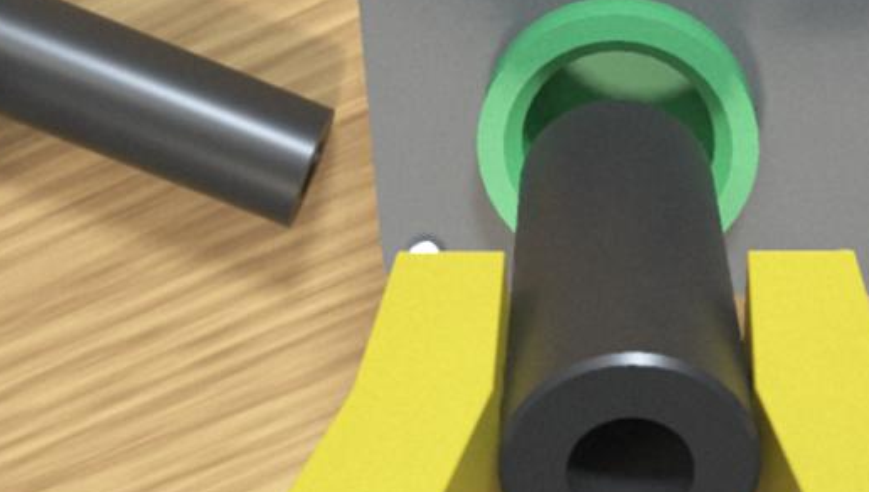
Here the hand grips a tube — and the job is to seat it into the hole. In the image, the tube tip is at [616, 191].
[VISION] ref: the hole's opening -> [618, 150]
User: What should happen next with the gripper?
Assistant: Swing the tube's back end 2 degrees to the left, pivoting on its leading end. Shift the tube 1 mm further from the camera. Then guide it straight in.
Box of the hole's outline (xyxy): [520, 58, 715, 237]
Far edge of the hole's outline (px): [613, 238]
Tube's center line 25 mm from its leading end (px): [622, 300]
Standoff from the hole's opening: 14 mm
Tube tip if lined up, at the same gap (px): [615, 199]
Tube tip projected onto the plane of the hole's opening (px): [619, 142]
